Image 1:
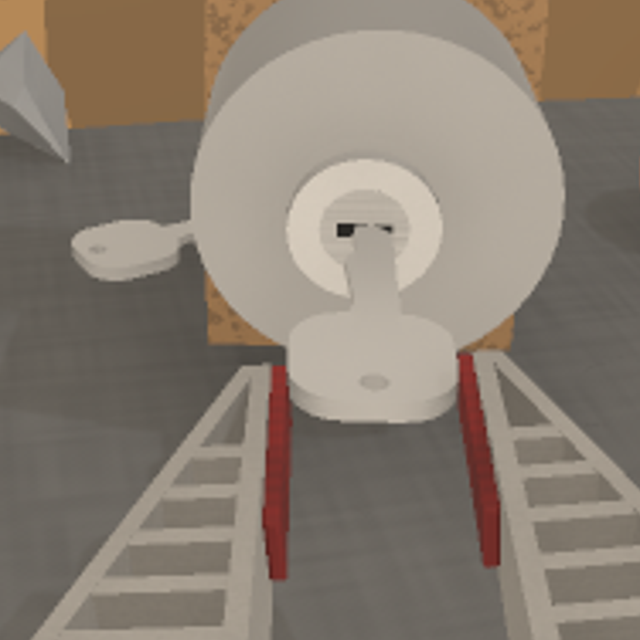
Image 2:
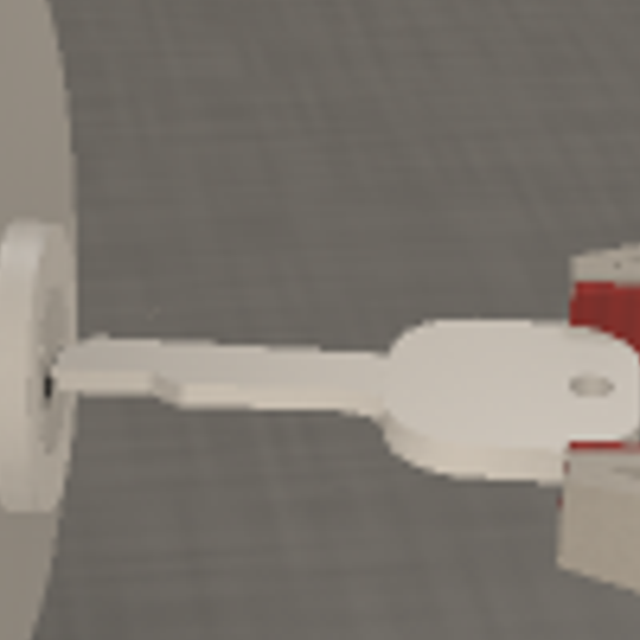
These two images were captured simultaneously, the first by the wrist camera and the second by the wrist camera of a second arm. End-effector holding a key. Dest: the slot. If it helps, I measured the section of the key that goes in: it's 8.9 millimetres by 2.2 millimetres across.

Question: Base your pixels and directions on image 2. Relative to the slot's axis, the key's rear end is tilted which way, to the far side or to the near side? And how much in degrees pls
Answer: 0 degrees
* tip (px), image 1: (364, 230)
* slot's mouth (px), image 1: (364, 230)
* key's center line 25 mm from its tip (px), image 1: (368, 305)
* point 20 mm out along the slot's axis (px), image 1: (368, 289)
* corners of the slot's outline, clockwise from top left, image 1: (336, 223), (392, 224), (391, 238), (336, 236)
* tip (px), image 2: (55, 369)
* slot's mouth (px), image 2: (53, 369)
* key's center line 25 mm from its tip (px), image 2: (331, 386)
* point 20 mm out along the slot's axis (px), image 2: (274, 383)
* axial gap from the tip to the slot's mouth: 0.2 mm
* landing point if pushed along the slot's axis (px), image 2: (53, 369)
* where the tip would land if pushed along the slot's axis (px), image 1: (364, 230)
